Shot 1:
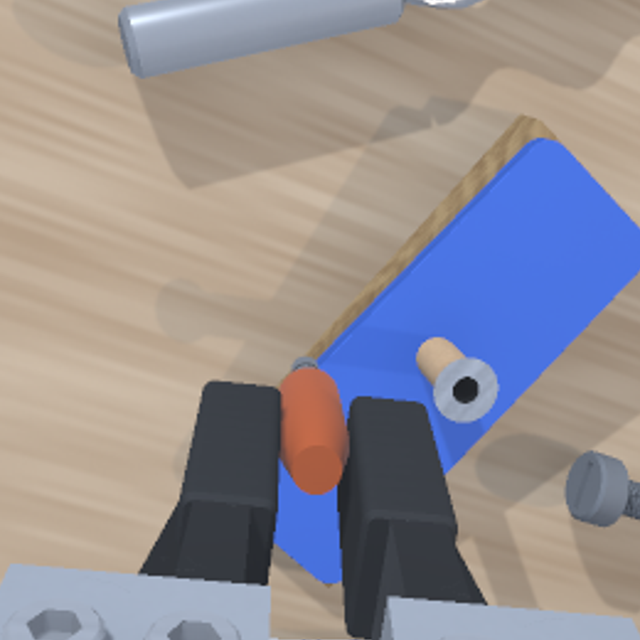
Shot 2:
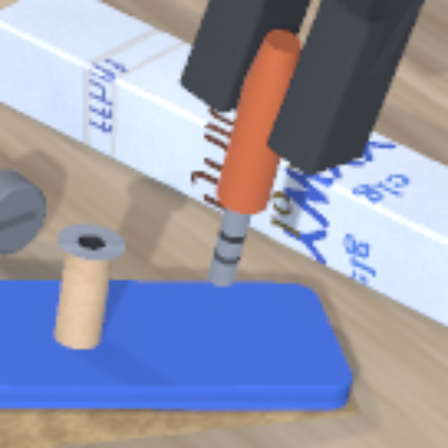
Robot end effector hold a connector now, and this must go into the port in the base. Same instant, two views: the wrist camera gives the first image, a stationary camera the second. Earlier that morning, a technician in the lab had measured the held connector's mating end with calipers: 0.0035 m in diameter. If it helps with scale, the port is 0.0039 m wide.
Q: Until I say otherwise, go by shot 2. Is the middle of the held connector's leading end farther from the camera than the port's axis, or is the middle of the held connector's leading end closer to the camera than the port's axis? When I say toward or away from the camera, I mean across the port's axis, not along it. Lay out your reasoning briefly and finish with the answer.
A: Shot 2: tip at [220, 281], port at [91, 242]
Shot 1: tip at [304, 369], port at [465, 390]
Let g be the gap along the axis, d the offset away from shot 2's camera, and s the offset to the right in shot 2
s ≈ 17.7 mm
In shot 2 it looks -2.4 mm out along the axis: 0.86 g + 0.5 d - 0.01 s = -2.4
In shot 1 it looks -15.5 mm out along the axis: 0.44 g + 0.88 d - 0.2 s = -15.5
Solving: g = 7.5 mm, d = -17.3 mm
Answer: Closer

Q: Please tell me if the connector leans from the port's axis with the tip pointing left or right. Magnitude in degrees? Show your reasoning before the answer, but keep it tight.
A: Tip at [220, 281]
30 mm back along its center line: [268, 96]
If it were straight, that would be at [255, 76]
The difference has a component of 15.9 px right
At about 7.97 px/mm, that's 15.9 / 7.97 = 2.0 mm
Its rear end leans asin(2.0 / 30) = 4° that way, so its tip points left
Answer: 4 degrees left

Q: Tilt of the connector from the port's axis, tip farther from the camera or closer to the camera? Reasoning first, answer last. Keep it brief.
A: If it were straight, the connector would be seen about 60° from end-on
It's seen about 52° from end-on
Its rear end leans 60 - 52 = 8° closer to the camera, so its tip points farther from the camera
Answer: Farther
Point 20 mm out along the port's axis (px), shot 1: [515, 445]
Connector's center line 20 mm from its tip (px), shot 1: [310, 412]
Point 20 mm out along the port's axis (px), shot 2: [110, 111]
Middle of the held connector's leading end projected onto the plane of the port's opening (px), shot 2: [211, 330]
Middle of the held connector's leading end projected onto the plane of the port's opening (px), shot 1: [296, 351]

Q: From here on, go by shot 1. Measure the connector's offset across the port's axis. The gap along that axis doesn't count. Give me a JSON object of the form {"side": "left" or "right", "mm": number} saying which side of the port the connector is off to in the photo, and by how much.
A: {"side": "left", "mm": 23.7}

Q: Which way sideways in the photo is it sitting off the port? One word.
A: left

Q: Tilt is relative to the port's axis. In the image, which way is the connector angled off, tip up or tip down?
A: Tip down

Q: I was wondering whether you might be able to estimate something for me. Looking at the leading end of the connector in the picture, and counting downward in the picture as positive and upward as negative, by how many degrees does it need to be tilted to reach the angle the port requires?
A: -5°
